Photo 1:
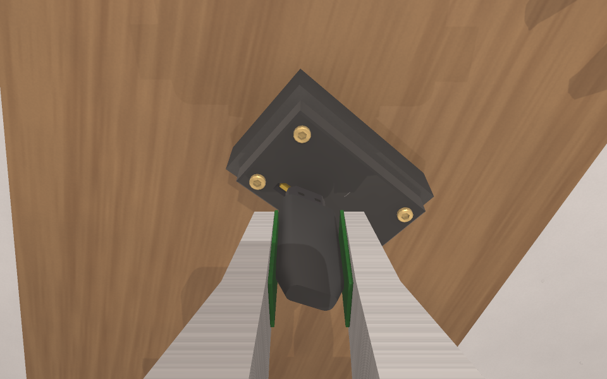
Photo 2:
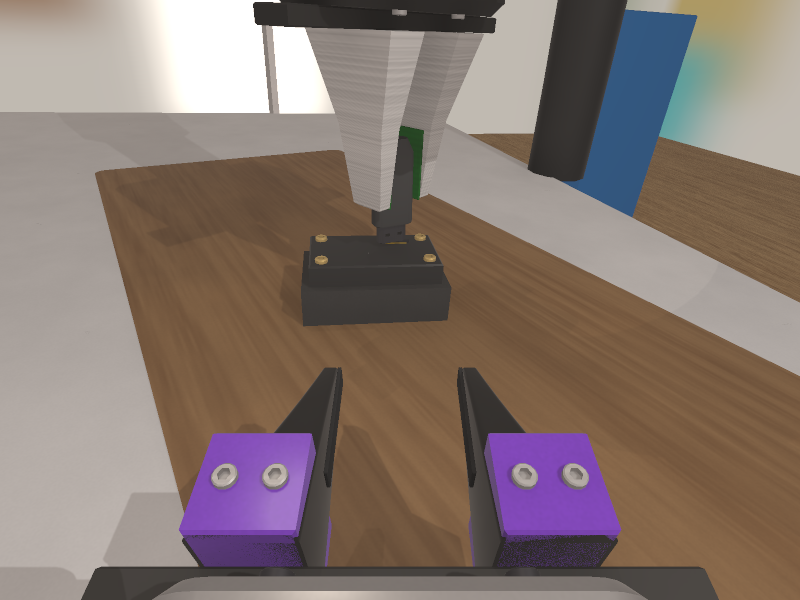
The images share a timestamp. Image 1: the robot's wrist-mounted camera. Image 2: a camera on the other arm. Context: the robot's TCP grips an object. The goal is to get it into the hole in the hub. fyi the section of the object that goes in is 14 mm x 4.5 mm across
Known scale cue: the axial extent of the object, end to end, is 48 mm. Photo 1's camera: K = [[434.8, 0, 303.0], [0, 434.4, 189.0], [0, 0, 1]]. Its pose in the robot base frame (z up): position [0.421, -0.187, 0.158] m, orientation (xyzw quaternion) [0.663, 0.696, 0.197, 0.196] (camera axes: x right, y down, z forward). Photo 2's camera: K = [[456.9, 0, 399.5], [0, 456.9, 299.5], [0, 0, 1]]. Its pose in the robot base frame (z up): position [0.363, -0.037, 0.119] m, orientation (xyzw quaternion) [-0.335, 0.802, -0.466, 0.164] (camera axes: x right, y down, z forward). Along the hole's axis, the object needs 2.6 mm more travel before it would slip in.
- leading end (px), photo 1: (306, 195)
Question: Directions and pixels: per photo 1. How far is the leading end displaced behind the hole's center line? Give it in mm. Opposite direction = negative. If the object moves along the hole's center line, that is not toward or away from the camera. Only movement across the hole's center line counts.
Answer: -2.0
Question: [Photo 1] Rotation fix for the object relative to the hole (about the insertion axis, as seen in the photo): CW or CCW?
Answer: CW
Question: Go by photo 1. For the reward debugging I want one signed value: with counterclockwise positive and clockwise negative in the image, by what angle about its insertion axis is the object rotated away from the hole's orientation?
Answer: 15°
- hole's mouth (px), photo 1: (292, 195)
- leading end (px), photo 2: (391, 240)
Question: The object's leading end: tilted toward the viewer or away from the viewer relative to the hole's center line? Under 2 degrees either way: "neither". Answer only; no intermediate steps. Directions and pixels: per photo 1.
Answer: neither
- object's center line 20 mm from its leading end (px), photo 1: (308, 231)
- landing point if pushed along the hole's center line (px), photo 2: (391, 245)
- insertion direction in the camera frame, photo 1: [0.01, -0.53, 0.85]
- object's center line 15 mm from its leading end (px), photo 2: (391, 210)
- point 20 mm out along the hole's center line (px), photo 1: (290, 229)
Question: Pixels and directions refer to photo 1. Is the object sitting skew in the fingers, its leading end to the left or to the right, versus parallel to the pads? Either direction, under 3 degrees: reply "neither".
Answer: neither
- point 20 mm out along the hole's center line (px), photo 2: (397, 202)
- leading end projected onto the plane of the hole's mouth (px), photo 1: (306, 191)
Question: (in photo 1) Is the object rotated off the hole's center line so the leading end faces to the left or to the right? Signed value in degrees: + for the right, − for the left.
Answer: -2
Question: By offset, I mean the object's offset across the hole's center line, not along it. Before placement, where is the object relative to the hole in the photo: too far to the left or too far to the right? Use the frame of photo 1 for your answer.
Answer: It's too far to the right.
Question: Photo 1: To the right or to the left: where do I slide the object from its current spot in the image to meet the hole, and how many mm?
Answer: To the left, 4.8 mm
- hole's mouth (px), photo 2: (395, 241)
